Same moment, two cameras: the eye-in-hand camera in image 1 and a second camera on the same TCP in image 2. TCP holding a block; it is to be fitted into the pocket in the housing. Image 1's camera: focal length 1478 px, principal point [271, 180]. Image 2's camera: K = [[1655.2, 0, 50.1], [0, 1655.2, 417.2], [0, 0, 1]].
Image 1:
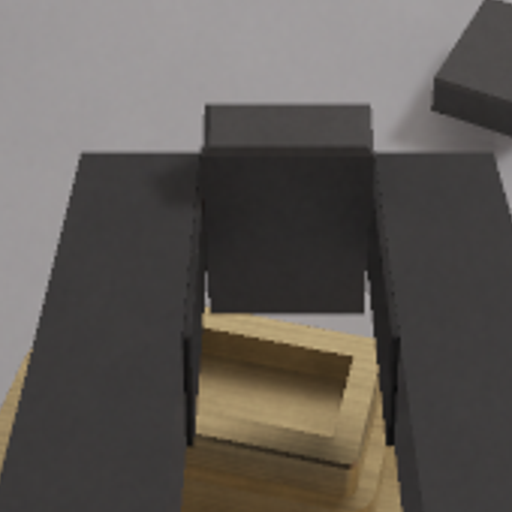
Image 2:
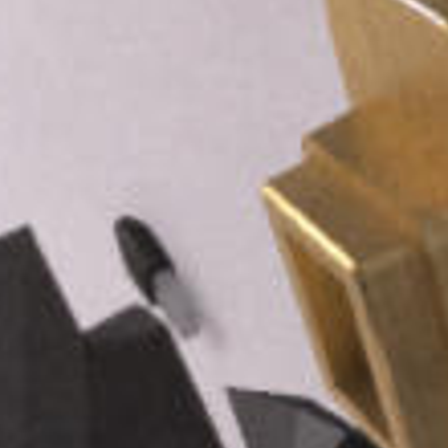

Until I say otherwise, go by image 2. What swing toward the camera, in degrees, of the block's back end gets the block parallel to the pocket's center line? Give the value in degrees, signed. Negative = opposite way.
0

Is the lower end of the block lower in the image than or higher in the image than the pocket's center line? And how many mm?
3 mm higher

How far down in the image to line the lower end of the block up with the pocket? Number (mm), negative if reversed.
3

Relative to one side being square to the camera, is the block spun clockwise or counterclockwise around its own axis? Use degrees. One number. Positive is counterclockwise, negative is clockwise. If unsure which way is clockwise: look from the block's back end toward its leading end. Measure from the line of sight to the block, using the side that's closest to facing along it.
-27

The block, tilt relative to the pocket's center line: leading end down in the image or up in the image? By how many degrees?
0 degrees

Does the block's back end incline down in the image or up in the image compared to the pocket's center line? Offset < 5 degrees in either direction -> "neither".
neither

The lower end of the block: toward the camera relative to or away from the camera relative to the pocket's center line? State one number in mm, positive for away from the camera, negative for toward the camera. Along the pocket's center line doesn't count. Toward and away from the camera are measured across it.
-1

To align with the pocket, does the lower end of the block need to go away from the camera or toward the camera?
away

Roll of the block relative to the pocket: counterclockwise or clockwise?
counterclockwise

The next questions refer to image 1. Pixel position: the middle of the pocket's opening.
[255, 378]

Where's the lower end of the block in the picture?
[286, 292]

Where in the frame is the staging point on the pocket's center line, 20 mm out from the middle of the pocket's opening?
[254, 264]

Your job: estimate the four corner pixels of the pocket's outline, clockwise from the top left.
[183, 323], [353, 356], [332, 437], [154, 400]

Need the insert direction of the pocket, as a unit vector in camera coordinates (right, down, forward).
[0.00, 0.71, 0.71]

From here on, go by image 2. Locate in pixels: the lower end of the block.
[189, 384]

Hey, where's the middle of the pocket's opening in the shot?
[339, 339]

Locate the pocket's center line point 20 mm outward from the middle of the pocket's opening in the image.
[156, 443]

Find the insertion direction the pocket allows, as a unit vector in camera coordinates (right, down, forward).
[0.87, -0.49, 0.07]

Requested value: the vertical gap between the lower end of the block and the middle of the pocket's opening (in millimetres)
15

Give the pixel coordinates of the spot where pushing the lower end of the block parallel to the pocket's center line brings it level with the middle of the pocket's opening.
[324, 307]

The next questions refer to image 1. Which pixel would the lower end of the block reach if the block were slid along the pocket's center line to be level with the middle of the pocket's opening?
[285, 375]
